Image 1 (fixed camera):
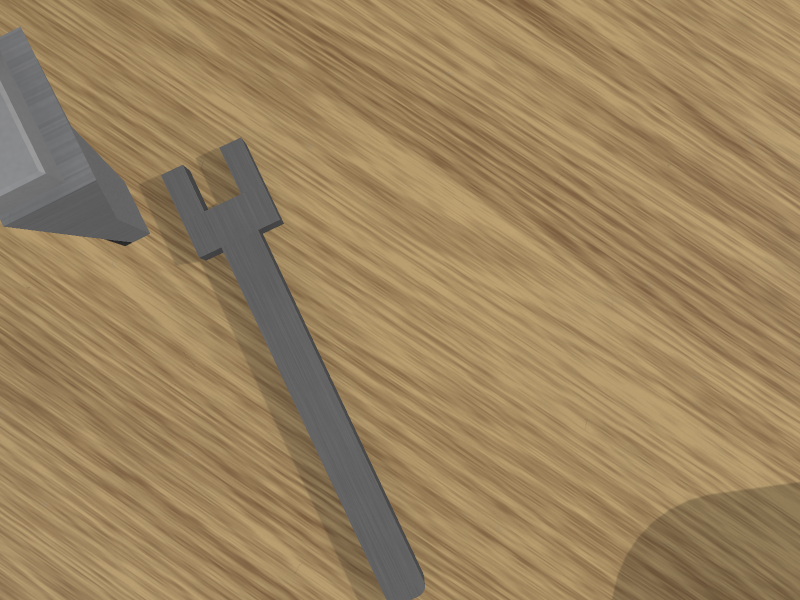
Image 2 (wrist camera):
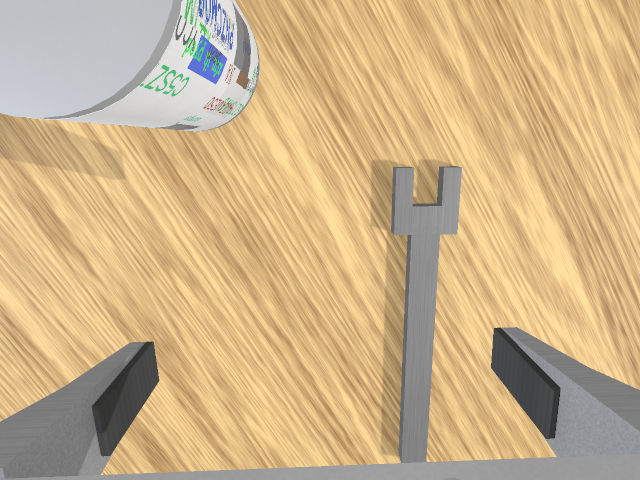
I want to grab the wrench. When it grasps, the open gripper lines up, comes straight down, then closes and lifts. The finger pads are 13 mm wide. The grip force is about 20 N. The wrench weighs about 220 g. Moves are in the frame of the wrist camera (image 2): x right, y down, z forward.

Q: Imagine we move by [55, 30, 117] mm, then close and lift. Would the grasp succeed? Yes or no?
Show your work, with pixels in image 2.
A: Open fingertips: [335, 352] and [501, 346]
Their height above the table: 5 mm
Way in: clear.
The fingers overlap it by 4 mm from their tips.
Width at the pads: 14 mm
Once gripped, the pads press on it head-on.
Weight: about 220 g
Center of mass: [419, 315], 21 mm horizontally from the middle of where it's gripped
The pads can hold that.
Answer: Yes
